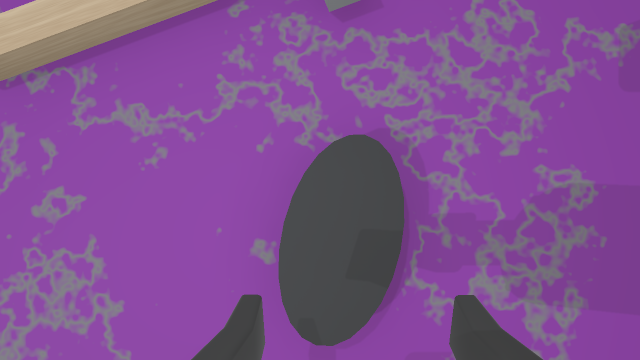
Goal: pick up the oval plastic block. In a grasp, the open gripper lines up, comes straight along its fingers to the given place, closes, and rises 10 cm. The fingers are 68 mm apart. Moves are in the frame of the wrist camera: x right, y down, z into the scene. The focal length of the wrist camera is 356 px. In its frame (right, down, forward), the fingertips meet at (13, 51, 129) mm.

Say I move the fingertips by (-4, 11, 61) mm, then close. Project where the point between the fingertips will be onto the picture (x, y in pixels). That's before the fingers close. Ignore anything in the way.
(337, 296)

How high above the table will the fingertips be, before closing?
10 mm

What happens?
It's held firmly, and lifts cleanly.
